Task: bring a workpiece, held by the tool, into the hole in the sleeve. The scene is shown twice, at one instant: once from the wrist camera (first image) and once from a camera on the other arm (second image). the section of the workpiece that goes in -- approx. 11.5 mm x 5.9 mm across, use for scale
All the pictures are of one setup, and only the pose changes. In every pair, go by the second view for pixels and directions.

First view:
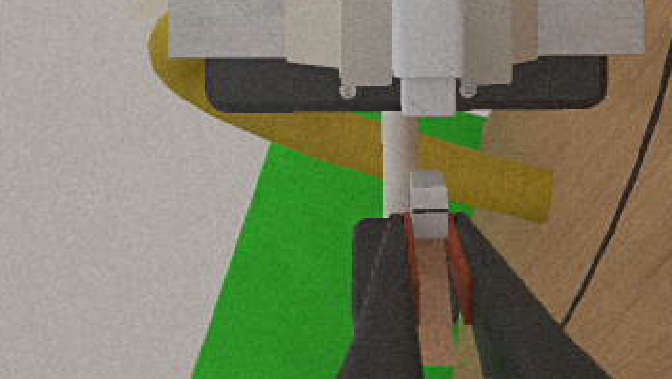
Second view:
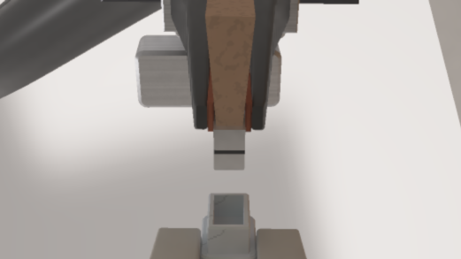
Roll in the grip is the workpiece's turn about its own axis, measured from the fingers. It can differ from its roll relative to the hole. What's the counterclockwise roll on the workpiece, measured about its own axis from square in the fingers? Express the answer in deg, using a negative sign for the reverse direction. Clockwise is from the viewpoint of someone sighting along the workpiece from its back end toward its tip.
0

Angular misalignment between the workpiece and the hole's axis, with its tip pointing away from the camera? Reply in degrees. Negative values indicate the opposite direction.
0

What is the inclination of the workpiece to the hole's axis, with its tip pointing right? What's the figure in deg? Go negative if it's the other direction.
0

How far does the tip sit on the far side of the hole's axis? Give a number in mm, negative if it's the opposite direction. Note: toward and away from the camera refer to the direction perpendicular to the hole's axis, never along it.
0.0

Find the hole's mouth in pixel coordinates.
(228, 209)

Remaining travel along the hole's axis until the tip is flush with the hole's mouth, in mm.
11.9 mm

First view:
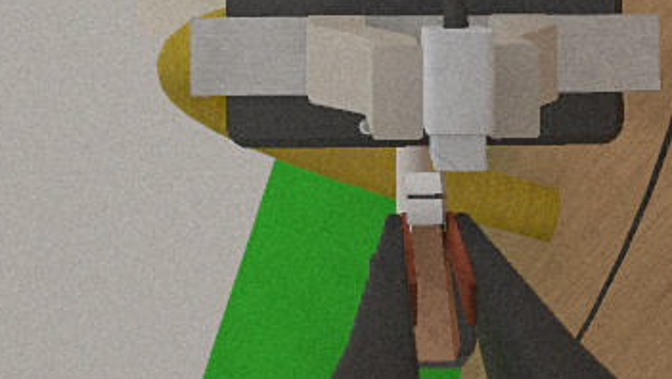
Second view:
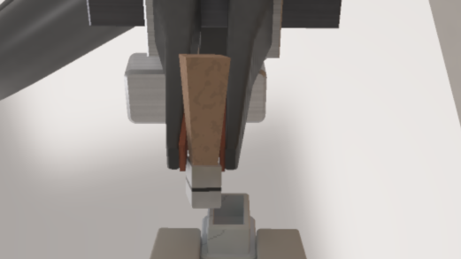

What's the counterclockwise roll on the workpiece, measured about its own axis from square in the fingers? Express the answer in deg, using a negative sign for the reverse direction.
9

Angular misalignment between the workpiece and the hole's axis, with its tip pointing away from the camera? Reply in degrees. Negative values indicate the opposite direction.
-15

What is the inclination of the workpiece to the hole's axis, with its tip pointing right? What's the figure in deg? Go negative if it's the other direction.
-1

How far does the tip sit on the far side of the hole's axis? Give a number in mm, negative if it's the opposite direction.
0.2

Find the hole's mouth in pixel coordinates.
(228, 209)

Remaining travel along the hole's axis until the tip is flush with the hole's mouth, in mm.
1.7 mm

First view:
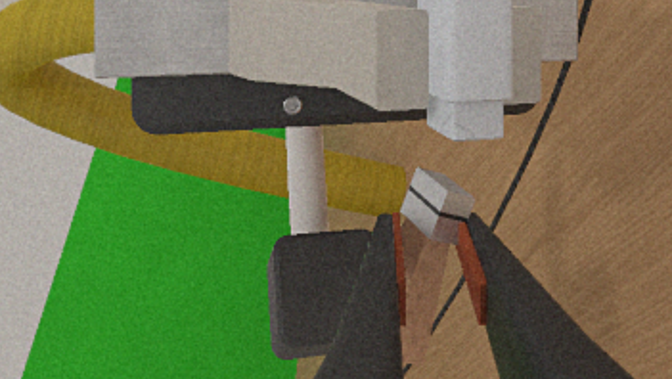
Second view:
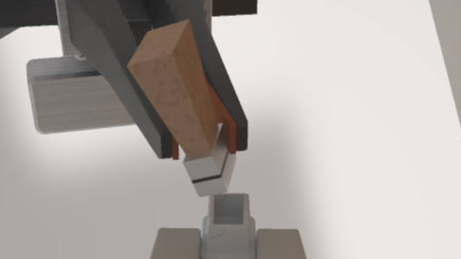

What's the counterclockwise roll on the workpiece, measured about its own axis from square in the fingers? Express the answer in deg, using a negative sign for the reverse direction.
-25

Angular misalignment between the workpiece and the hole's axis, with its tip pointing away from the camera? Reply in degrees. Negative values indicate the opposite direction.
5

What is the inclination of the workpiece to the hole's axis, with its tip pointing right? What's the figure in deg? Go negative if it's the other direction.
20

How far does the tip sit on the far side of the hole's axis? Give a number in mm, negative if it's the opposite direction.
-3.5

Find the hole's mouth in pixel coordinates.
(228, 209)

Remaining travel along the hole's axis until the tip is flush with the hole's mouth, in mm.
9.2 mm

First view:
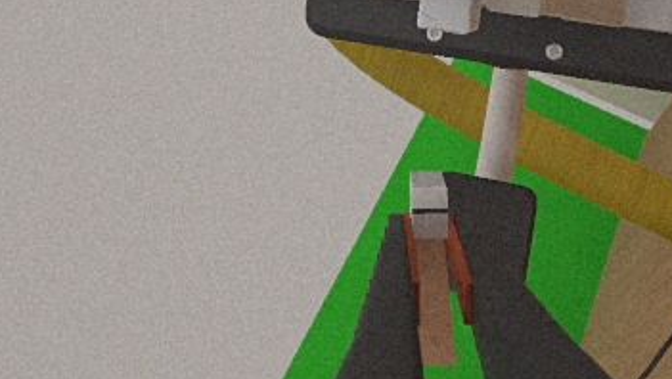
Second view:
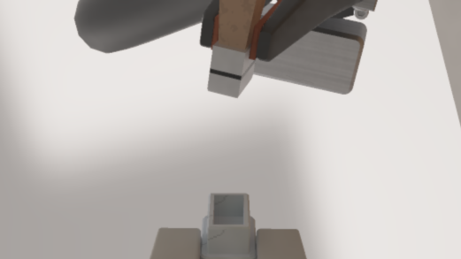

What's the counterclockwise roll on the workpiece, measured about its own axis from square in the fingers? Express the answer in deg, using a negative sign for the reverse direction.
0

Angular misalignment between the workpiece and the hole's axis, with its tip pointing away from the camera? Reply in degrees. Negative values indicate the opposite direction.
0

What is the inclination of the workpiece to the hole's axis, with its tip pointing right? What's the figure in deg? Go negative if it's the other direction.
-8

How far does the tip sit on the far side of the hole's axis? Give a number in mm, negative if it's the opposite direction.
1.5

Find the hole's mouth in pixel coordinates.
(228, 209)

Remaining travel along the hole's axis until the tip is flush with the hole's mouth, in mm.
26.1 mm

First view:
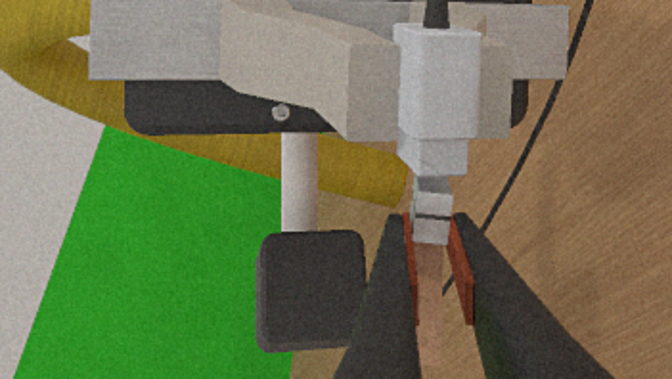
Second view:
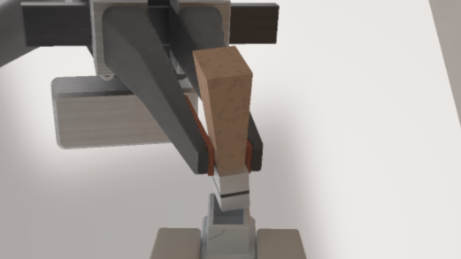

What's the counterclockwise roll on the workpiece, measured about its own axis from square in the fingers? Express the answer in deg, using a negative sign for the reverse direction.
0

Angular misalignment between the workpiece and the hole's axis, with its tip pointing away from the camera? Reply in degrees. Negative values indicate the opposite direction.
4

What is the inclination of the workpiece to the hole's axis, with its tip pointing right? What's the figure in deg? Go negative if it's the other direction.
3

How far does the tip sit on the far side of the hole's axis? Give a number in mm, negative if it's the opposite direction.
1.6

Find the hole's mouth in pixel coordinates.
(228, 209)

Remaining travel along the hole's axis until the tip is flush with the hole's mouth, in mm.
2.4 mm

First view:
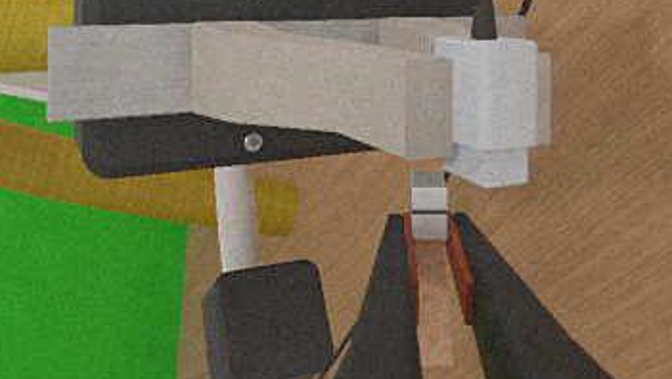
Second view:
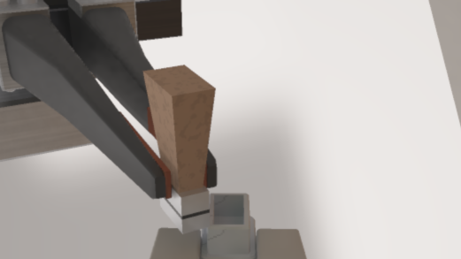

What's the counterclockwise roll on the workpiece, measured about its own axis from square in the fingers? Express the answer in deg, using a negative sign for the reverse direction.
2

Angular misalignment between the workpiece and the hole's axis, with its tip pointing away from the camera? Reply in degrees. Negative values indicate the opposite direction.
0

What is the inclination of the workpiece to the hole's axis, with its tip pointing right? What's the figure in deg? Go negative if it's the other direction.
0

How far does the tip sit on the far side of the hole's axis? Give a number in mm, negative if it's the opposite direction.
-3.5

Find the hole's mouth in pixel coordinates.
(228, 209)

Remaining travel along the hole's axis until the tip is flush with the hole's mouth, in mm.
0.2 mm
